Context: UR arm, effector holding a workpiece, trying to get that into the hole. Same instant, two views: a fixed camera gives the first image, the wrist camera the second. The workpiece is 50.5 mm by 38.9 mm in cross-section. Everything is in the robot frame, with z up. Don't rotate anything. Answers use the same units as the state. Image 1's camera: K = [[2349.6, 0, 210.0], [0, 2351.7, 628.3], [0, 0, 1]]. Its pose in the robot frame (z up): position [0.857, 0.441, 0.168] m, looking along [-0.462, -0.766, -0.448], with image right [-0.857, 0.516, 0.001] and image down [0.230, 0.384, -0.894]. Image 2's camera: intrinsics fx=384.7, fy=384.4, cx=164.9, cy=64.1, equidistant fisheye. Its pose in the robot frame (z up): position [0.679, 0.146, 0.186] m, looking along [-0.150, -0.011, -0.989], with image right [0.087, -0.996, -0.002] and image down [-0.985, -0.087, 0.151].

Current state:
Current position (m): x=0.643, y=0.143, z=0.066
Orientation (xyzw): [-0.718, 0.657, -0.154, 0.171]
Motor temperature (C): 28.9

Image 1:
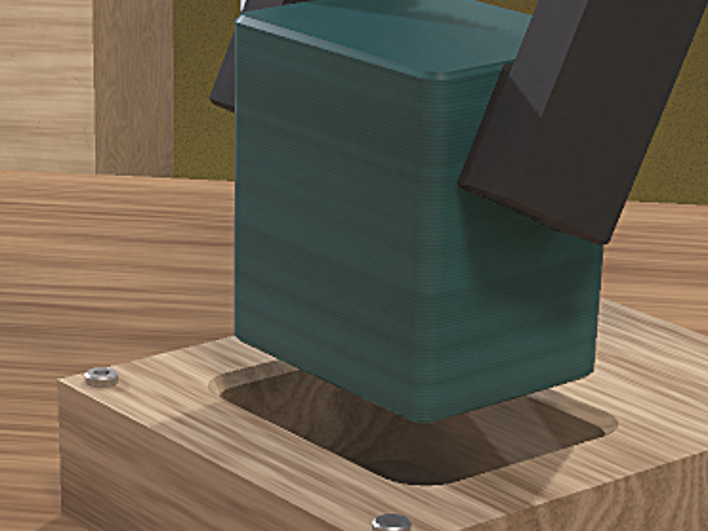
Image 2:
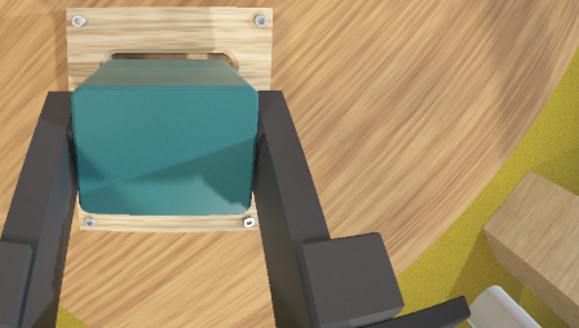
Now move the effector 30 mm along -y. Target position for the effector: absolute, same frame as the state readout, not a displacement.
x=0.643, y=0.113, z=0.066
